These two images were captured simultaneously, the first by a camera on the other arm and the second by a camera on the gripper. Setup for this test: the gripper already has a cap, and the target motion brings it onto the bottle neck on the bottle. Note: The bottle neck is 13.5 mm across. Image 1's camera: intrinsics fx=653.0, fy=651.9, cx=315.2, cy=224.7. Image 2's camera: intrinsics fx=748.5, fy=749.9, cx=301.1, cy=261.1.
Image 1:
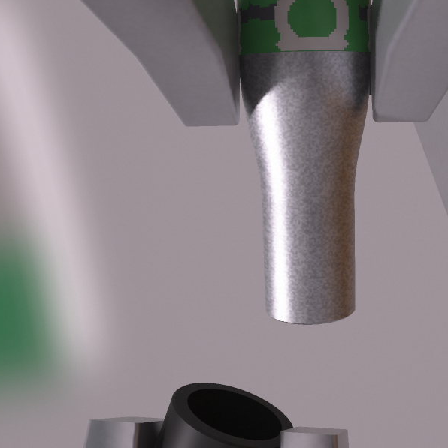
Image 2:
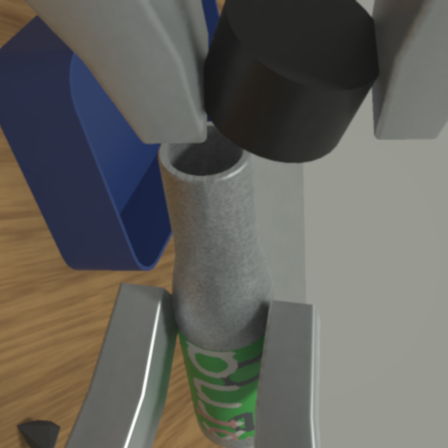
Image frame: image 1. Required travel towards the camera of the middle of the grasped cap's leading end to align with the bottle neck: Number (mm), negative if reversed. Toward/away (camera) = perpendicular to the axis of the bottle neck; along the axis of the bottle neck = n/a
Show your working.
Image 1: leading end at (235, 413), bottle neck at (310, 309)
Image 2: leading end at (272, 104), bottle neck at (205, 149)
Let g be the gap along the axis, d the offset away from image 1's camera, and s the offset to the right in image 1
s ≈ -11.6 mm
In image 1 it looks 14.7 mm out along the axis: 0.95 g - 0.33 d - 0.02 s = 14.7
In image 2 it looks 4.6 mm out along the axis: 0.77 g + 0.59 d + 0.23 s = 4.6
Solving: g = 13.4 mm, d = -5.2 mm
Answer: -5.2
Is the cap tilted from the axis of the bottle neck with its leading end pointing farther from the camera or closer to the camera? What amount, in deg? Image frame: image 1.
farther, 3°
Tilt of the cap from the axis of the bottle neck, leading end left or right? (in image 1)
right
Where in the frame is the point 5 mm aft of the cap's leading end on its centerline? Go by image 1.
(224, 443)
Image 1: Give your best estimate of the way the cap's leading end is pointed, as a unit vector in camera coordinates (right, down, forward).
[0.34, -0.93, -0.11]
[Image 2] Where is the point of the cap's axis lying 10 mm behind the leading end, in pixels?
(300, 43)
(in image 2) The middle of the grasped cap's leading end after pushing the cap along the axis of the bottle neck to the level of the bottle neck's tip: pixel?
(275, 185)
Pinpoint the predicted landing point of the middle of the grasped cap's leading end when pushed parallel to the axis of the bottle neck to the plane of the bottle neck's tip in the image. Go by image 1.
(231, 325)
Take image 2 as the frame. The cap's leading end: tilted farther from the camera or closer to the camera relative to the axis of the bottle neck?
farther
